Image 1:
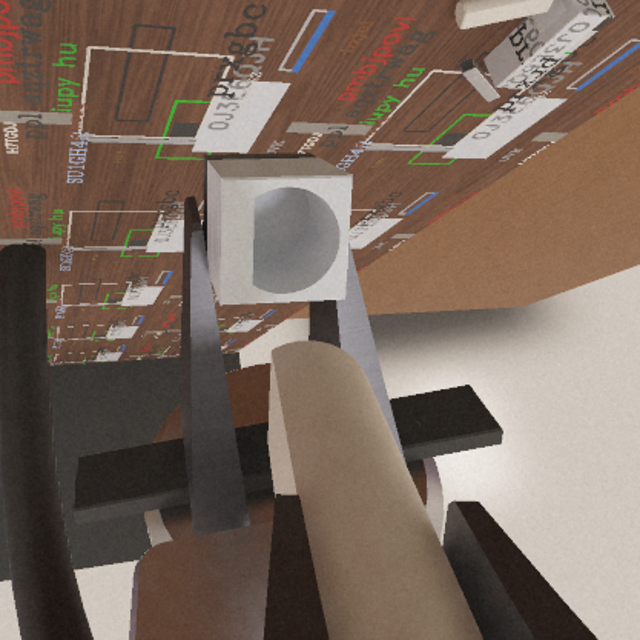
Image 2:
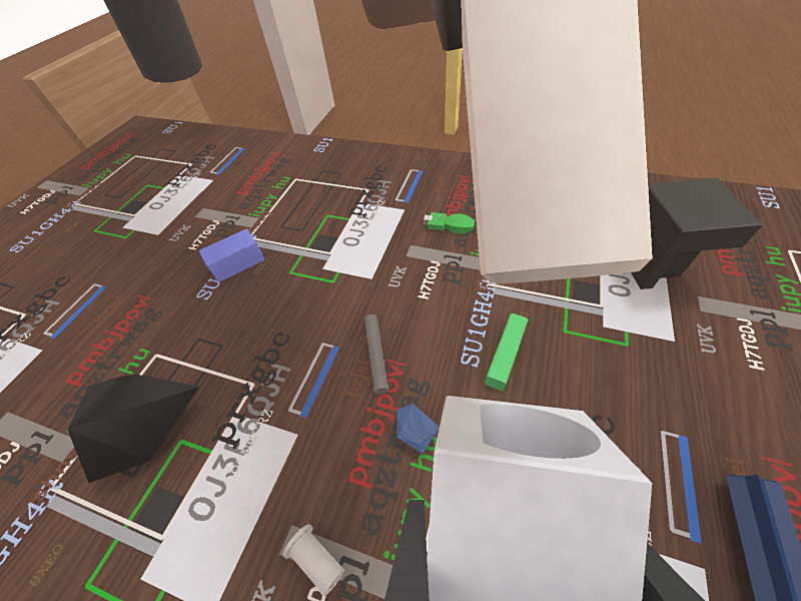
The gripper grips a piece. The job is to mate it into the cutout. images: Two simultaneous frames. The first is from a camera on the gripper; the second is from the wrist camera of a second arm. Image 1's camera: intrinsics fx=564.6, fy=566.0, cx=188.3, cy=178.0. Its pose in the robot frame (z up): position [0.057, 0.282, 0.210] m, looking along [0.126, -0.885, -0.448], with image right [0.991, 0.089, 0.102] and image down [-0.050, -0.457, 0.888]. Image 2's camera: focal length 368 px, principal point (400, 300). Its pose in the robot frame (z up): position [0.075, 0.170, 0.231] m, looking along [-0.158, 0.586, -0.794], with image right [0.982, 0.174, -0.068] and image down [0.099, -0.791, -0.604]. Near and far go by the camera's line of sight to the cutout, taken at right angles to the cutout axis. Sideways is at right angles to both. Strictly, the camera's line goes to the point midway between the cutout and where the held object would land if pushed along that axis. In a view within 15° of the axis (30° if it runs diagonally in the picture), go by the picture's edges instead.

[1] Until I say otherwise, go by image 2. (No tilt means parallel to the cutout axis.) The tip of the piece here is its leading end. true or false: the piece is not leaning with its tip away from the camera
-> false
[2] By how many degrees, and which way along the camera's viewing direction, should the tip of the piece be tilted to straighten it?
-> 4° toward the camera
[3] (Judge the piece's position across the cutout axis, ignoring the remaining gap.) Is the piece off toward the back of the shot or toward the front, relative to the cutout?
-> Toward the front
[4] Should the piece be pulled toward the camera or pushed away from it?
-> pushed
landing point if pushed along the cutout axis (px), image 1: (271, 329)
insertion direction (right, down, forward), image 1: [-0.10, -0.20, 0.97]
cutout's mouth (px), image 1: (286, 241)
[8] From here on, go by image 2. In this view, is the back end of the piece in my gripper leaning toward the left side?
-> Yes
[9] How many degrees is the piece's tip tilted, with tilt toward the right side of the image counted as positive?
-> 8°
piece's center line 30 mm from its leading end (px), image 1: (352, 584)
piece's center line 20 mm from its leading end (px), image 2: (523, 70)
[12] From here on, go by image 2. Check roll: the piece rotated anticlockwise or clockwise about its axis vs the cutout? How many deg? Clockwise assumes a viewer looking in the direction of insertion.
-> 0°
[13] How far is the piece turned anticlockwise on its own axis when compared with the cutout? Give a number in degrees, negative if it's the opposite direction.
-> 0
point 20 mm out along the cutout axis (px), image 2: (533, 287)
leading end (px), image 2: (538, 278)
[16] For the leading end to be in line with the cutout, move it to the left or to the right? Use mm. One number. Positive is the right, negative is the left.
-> -0.5
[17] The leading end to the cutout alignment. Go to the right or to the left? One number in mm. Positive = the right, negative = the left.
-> -0.5
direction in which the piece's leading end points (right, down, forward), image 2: [0.09, 0.99, 0.05]
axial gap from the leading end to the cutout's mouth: 20.5 mm
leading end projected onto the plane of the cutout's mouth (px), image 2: (523, 483)
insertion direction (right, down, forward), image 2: [-0.06, 1.00, 0.04]
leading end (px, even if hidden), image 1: (304, 393)
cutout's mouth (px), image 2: (522, 426)
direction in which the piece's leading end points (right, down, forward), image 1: [0.05, -0.24, 0.97]
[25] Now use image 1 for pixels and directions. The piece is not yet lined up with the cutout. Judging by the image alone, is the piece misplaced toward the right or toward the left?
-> Toward the left
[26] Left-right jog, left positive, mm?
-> -2.2 mm
